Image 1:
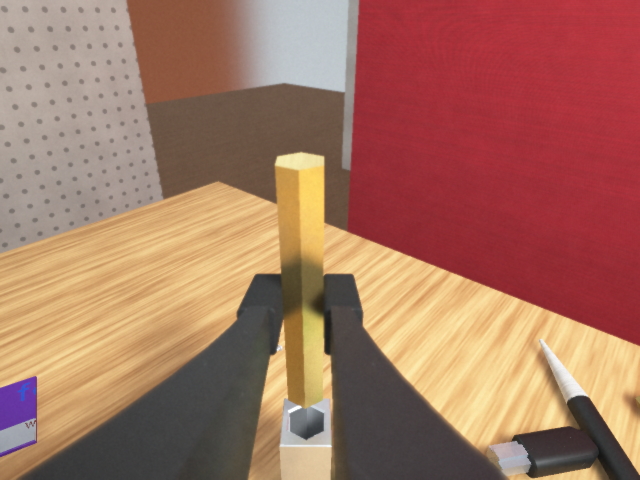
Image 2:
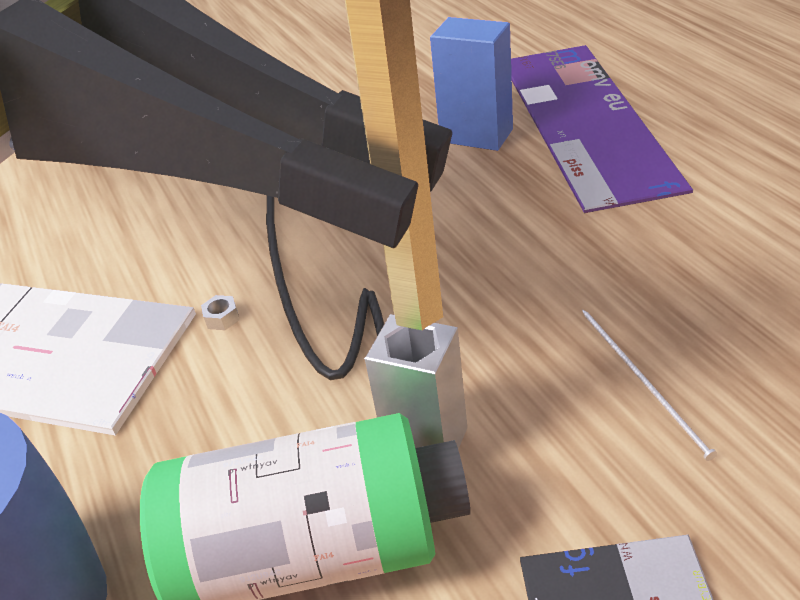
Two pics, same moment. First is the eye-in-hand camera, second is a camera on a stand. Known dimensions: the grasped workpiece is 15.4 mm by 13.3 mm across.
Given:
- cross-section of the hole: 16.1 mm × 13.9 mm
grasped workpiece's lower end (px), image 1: [305, 392]
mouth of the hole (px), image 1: [306, 420]
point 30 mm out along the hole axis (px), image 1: [306, 365]
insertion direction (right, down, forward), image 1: [-0.01, 0.87, 0.49]
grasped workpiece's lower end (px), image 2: [417, 312]
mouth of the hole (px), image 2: [411, 341]
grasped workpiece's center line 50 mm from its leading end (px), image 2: [397, 160]
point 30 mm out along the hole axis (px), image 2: [399, 263]
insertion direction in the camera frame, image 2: [0.11, 0.73, 0.67]
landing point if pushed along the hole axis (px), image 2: [422, 343]
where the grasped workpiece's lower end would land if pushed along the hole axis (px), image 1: [305, 413]

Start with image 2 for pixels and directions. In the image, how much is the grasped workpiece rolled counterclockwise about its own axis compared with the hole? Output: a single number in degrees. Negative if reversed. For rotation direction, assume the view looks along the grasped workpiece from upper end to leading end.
0

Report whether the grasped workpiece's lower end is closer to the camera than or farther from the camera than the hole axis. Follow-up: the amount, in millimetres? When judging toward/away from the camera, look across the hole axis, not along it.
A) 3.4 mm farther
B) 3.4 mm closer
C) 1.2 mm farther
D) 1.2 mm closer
D

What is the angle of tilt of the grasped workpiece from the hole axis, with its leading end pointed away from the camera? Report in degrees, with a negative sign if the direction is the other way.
-1

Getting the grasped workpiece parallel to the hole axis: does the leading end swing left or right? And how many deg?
0°

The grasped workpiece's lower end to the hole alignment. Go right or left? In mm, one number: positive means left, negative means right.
+3.0

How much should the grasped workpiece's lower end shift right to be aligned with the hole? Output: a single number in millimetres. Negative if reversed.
-3.0
